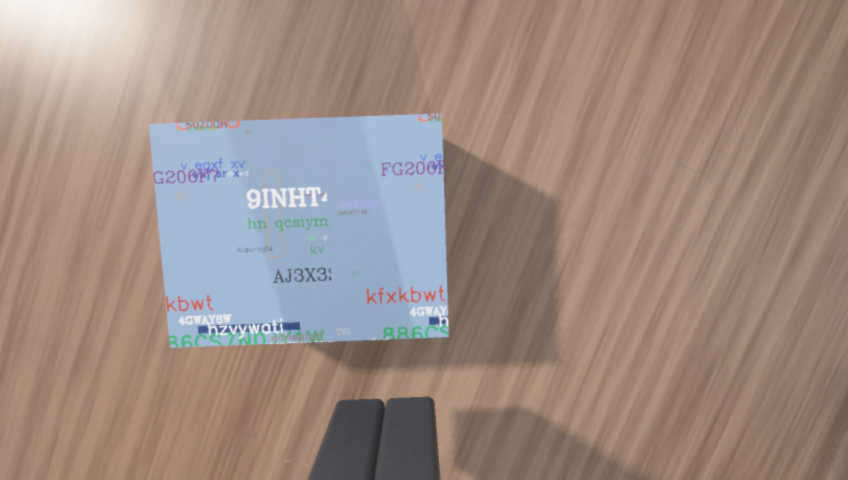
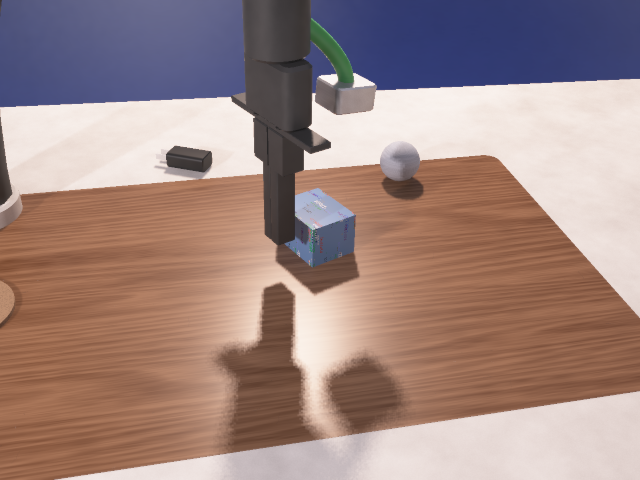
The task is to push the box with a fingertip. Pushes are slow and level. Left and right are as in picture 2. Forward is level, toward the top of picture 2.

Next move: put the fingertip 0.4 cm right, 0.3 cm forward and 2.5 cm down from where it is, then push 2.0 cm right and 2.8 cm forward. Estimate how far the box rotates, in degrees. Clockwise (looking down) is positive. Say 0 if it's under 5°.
0
